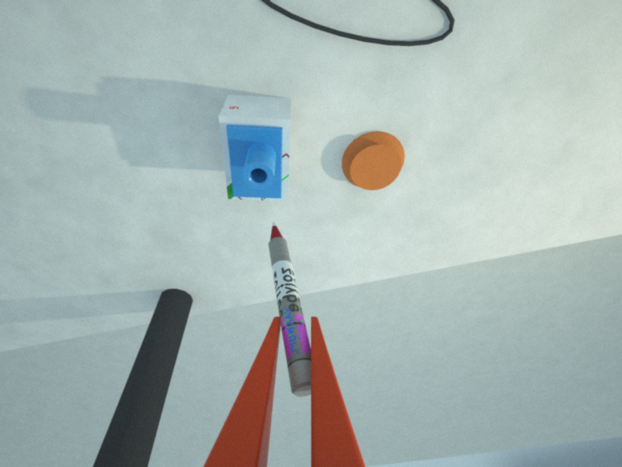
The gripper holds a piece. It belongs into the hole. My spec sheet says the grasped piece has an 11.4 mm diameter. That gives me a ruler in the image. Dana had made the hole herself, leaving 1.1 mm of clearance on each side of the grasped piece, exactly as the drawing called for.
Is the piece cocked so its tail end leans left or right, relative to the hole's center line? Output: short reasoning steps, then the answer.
Leading end at (273, 222)
50 mm back along its center line: (284, 279)
If it were straight, that would be at (269, 280)
The difference has a component of 14.8 px right
At about 1.86 px/mm, that's 14.8 / 1.86 = 8.0 mm
Its tail end leans asin(8.0 / 50) = 9° that way, so its leading end points left
Final answer: Right

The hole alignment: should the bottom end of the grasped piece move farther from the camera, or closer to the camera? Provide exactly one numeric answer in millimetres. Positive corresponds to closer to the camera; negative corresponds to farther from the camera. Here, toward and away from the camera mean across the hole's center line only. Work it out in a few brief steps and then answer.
Leading end at (273, 222), hole at (258, 176)
Gap along the axis ≈ 66.4 mm
Pushed straight in, it lands at (277, 170)
Its miss has a component of 8.4 px closer to the camera
Scale that way ≈ 1.08 px/mm
Offset = 8.4 / 1.08 = 7.8 mm
Final answer: -7.8

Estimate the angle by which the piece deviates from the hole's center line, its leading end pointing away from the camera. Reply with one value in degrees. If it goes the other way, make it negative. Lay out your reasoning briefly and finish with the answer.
Leading end at (273, 222)
50 mm back along its center line: (284, 279)
If it were straight, that would be at (269, 280)
The difference has a component of 2.2 px closer to the camera
At about 1.25 px/mm, that's 2.2 / 1.25 = 1.8 mm
Its tail end leans asin(1.8 / 50) = 2° that way, so its leading end points farther from the camera
Final answer: 2

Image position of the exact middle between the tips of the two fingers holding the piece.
(295, 319)

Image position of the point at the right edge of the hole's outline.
(266, 177)

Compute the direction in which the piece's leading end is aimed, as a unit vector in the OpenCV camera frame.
[-0.20, -0.63, 0.75]
